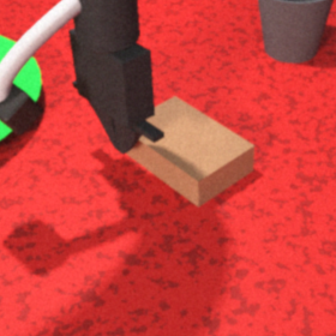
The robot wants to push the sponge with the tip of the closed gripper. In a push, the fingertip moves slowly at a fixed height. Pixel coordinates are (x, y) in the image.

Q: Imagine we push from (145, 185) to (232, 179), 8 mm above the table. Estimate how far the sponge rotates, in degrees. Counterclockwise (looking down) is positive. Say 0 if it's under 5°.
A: 33
